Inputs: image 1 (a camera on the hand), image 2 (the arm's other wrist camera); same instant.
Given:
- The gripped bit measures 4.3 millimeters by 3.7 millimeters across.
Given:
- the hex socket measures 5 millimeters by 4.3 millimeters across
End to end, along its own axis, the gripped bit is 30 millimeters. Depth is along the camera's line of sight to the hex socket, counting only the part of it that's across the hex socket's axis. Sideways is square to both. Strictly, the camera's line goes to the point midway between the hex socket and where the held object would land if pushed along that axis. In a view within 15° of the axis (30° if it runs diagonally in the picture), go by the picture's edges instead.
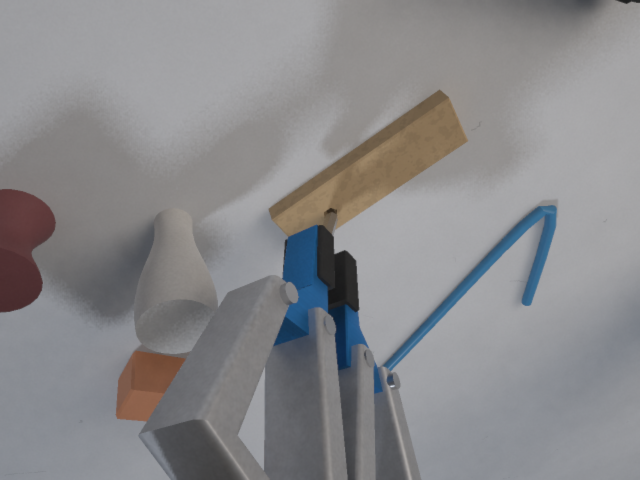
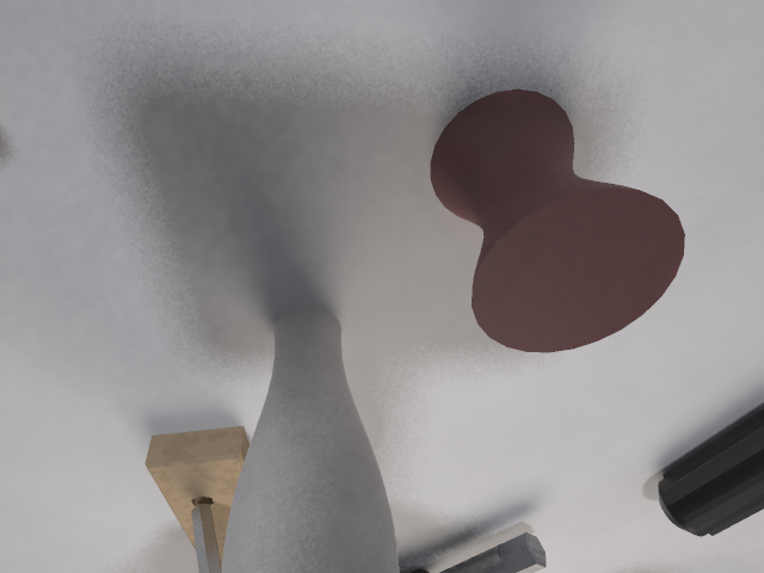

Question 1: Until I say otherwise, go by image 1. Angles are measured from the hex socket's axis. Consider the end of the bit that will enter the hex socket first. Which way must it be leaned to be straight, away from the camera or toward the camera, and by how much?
Toward the camera, 15°

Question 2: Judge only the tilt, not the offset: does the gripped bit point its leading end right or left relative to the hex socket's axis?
Right

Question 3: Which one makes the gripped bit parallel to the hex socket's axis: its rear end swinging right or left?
Right

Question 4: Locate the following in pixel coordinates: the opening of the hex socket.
(330, 213)

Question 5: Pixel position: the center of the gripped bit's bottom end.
(332, 217)

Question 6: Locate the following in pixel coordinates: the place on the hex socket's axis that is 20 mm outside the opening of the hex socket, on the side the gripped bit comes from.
(348, 252)

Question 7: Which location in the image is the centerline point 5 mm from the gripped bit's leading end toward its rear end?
(329, 225)

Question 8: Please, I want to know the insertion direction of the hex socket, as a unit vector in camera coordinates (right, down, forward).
[-0.26, -0.61, 0.75]

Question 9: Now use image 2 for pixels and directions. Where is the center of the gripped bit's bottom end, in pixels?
(201, 510)

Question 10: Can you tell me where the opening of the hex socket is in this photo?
(202, 501)

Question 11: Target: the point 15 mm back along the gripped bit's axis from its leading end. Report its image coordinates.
(209, 566)

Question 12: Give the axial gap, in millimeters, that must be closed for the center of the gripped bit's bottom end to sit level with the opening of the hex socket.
1.8 mm

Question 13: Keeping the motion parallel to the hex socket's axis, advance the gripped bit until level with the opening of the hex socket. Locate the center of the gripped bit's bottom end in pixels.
(202, 501)

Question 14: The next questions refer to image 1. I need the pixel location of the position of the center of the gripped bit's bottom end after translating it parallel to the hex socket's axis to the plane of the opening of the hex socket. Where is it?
(330, 213)
